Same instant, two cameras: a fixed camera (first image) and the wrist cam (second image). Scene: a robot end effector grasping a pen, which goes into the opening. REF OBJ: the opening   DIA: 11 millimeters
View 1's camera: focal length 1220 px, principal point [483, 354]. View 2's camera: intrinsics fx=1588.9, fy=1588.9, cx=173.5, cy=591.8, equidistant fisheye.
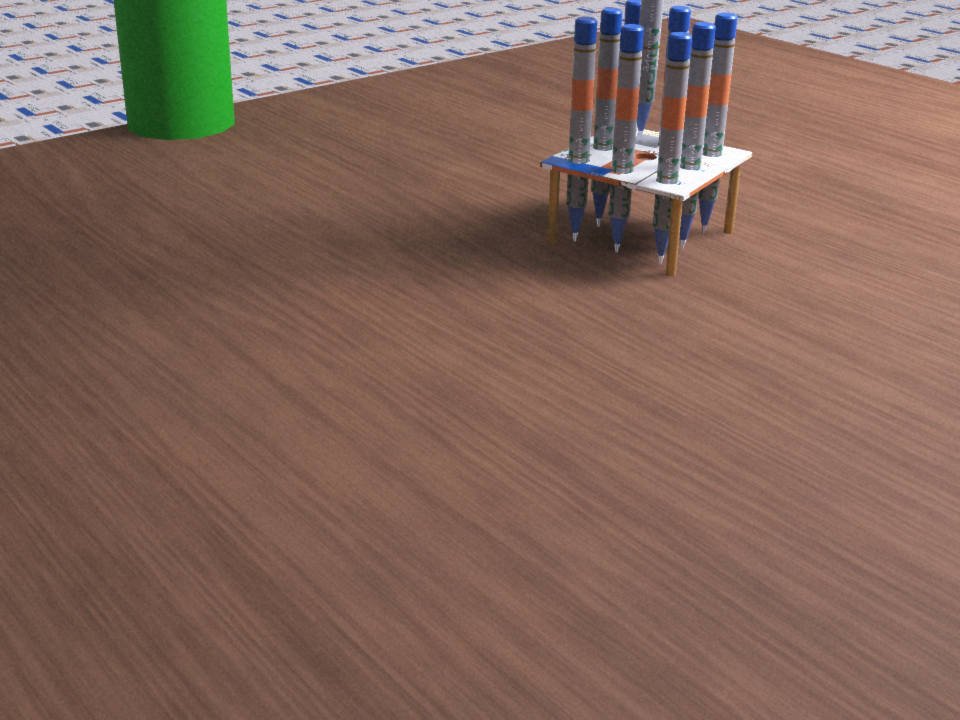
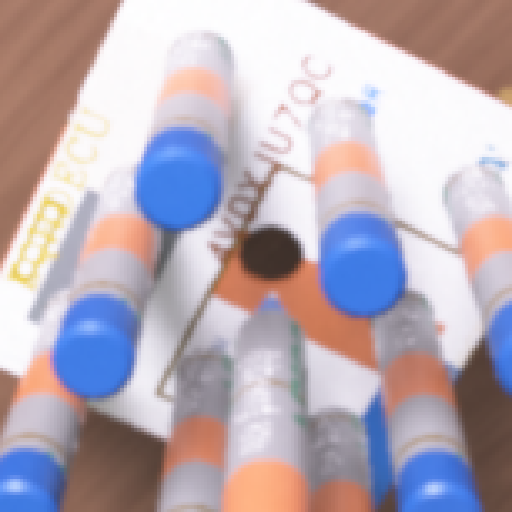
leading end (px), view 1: [639, 139]
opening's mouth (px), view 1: [646, 156]
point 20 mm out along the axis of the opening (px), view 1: [649, 117]
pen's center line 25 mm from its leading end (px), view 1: [644, 90]
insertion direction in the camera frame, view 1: [-0.01, 0.88, 0.47]
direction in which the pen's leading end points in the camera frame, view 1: [-0.03, 0.88, 0.47]
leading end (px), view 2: [271, 295]
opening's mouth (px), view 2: [271, 255]
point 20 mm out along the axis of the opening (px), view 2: [271, 300]
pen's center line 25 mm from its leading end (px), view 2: [270, 355]
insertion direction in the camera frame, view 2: [0.06, -0.53, 0.85]
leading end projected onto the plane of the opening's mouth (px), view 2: [271, 276]
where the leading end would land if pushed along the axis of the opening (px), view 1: [638, 156]

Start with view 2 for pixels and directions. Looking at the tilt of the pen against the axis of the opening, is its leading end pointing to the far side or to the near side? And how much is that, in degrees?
0.8° to the far side

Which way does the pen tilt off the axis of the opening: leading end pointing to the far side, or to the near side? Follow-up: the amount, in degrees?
0.8° to the far side

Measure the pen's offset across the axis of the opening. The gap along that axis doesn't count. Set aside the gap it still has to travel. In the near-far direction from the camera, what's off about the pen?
It's too far from the camera.

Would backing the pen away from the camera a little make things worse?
Yes

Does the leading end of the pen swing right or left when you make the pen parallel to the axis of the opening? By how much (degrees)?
0.4° left

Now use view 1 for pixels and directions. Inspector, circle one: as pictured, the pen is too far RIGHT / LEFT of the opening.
Left

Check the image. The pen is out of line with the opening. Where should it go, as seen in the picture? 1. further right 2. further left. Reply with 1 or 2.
1
